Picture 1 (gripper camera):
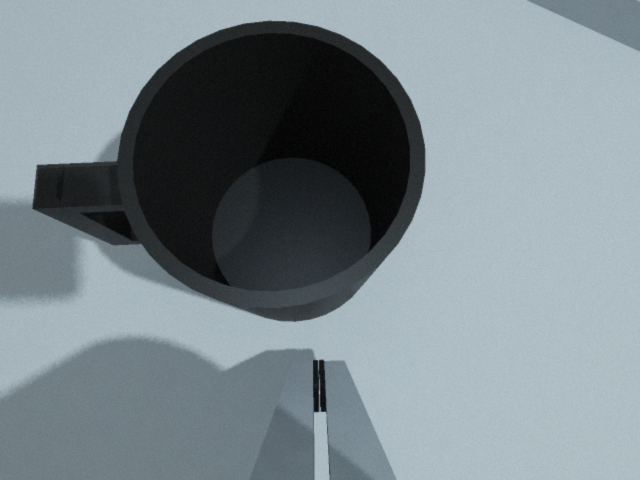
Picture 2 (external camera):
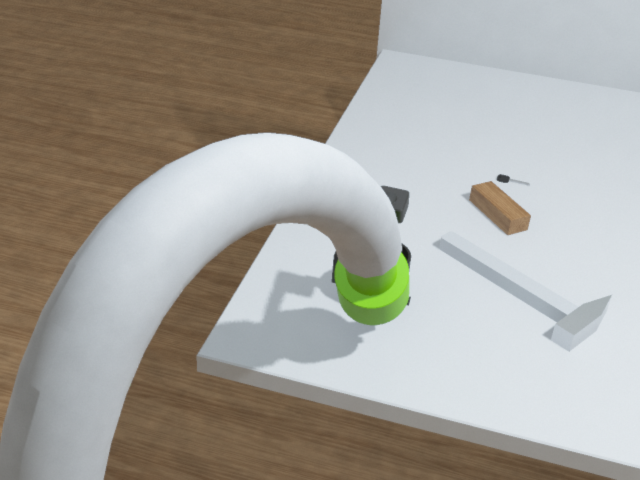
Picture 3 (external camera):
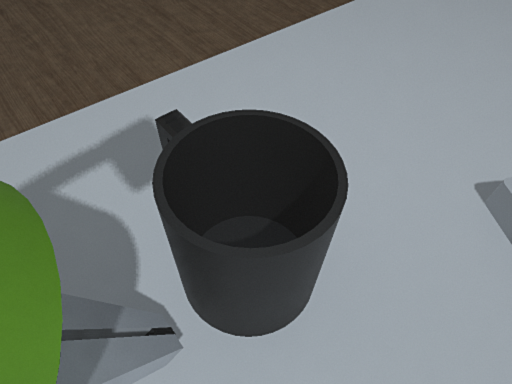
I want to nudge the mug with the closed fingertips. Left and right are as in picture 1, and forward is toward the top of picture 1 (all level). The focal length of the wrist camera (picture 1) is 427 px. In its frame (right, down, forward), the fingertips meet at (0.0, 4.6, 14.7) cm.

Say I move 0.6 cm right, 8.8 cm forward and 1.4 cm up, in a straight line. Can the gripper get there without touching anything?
No

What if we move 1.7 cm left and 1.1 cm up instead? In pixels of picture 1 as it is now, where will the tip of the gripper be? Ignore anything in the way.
(265, 375)

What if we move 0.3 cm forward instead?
(320, 363)

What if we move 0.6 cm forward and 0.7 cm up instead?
(318, 355)

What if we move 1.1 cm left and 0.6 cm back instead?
(287, 391)
